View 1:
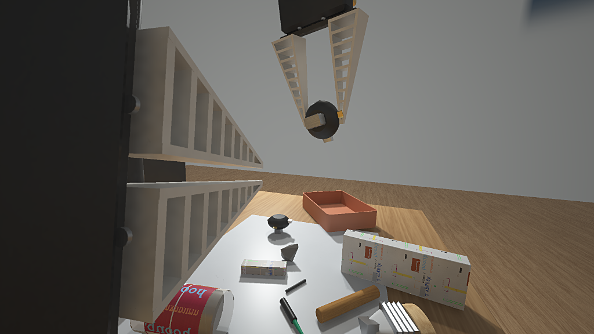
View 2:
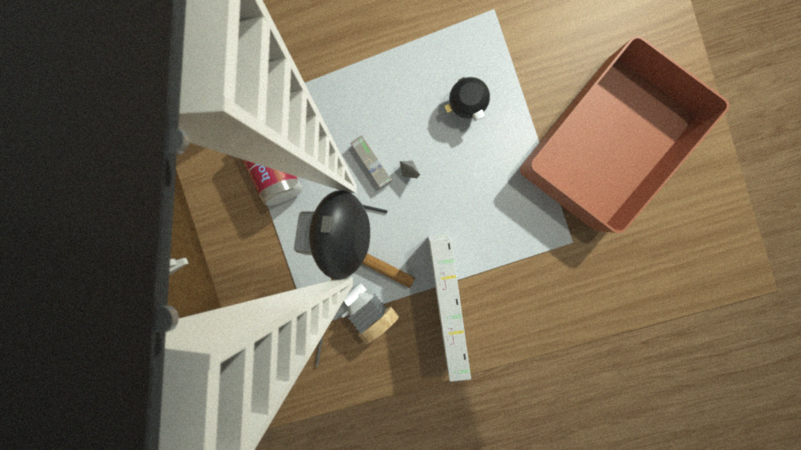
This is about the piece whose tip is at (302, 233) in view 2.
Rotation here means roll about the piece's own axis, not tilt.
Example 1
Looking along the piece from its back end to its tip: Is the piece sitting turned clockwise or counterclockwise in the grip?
Clockwise
